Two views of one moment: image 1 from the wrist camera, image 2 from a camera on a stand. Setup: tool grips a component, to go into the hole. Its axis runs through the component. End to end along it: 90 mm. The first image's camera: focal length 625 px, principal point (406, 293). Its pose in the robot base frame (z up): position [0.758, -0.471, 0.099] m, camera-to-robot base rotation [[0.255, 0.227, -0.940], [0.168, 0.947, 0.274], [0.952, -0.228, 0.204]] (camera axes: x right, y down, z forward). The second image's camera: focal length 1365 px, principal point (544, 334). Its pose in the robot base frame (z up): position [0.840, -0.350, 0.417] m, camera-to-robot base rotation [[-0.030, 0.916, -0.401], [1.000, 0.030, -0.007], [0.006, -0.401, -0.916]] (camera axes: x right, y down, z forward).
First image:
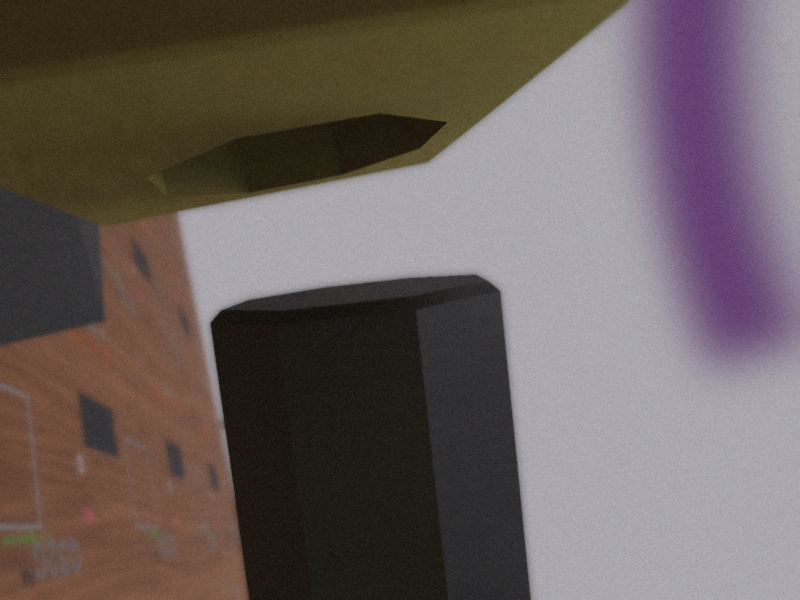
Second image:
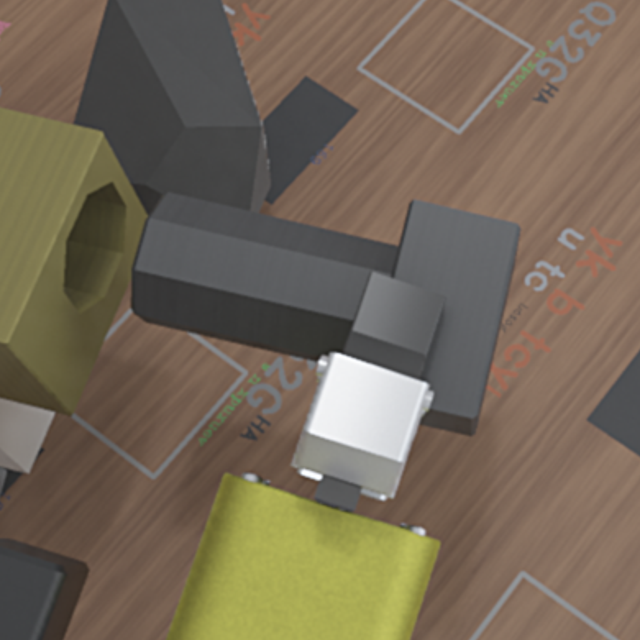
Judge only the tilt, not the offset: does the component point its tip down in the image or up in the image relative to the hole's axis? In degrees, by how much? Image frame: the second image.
1° down
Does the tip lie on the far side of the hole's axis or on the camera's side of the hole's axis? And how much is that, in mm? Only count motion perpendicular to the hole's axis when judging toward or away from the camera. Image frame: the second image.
2.9 mm to the camera's side
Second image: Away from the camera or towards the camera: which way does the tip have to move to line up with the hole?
away
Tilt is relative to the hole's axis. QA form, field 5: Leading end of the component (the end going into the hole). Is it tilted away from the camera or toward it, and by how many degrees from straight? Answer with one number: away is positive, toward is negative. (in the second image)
-7°
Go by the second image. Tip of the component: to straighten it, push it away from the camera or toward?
Away
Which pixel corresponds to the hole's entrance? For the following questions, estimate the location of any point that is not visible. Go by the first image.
(301, 161)
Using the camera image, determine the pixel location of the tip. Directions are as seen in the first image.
(358, 290)
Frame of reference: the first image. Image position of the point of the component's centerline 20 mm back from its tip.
(377, 453)
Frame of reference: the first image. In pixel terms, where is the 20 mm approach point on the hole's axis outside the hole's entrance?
(340, 327)
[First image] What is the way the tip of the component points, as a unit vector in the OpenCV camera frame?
[-0.11, -0.99, -0.09]
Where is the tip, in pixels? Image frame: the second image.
(152, 257)
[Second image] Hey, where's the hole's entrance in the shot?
(96, 247)
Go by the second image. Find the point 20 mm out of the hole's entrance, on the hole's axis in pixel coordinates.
(169, 265)
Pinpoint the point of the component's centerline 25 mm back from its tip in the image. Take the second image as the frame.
(248, 279)
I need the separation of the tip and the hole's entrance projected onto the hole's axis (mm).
16.2
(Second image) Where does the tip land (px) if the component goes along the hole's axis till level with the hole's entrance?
(92, 242)
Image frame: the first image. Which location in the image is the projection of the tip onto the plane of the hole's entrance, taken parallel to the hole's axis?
(327, 156)
